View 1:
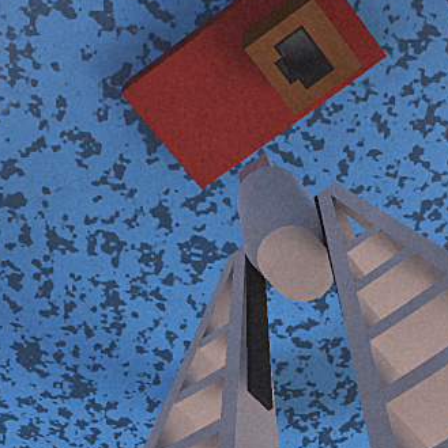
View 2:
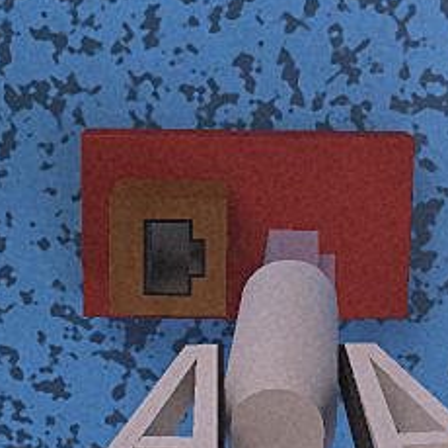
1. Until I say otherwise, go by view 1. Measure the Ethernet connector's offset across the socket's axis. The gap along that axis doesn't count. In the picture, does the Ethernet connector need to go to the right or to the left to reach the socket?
It needs to go to the right.

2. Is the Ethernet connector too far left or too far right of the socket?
left

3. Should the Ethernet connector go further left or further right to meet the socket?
right

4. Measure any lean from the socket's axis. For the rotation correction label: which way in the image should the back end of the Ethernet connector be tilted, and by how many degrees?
Left, 3°

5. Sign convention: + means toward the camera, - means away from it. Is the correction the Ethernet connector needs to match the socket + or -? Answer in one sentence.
The correction is +.

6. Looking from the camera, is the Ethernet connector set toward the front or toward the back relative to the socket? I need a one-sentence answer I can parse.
It is set toward the back.

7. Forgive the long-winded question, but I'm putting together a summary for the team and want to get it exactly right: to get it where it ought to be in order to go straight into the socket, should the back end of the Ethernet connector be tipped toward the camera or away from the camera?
Away

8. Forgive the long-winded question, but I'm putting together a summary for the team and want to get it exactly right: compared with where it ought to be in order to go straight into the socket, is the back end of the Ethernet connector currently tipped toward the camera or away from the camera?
Toward
